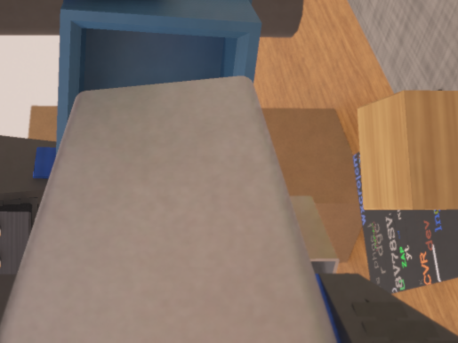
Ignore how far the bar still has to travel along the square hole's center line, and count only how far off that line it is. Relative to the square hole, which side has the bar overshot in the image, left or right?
Right
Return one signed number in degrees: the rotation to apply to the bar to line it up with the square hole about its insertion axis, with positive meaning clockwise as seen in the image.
10.7
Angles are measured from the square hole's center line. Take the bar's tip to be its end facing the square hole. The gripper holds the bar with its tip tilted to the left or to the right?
The tip is tilted to the right.
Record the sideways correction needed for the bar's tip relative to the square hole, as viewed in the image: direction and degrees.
Left, 2.2°
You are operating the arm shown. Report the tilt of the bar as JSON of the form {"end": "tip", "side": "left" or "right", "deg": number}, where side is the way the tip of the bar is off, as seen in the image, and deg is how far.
{"end": "tip", "side": "right", "deg": 2.2}
